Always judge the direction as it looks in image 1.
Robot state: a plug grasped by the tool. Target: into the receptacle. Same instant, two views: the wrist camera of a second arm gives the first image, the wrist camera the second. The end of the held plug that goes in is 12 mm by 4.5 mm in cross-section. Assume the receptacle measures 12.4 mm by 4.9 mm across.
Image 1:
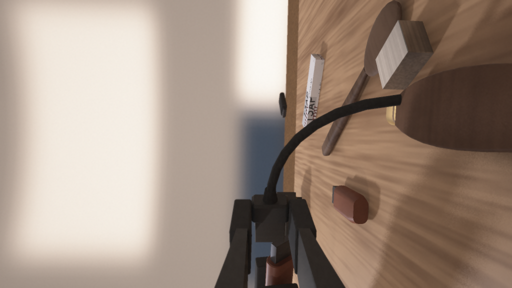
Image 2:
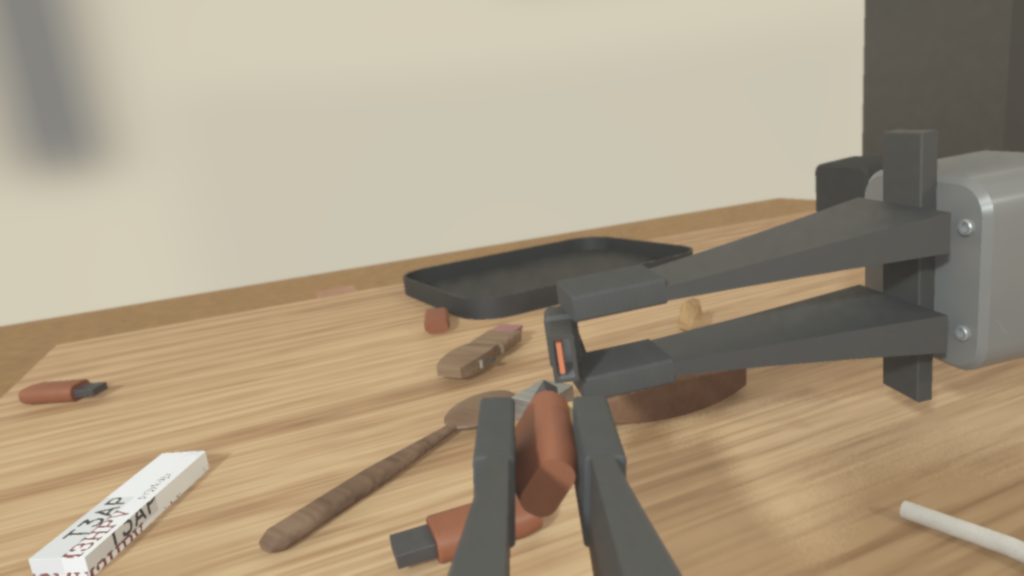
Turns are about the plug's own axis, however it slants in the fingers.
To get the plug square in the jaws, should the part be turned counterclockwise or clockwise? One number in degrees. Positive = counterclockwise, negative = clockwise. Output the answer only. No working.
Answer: -30
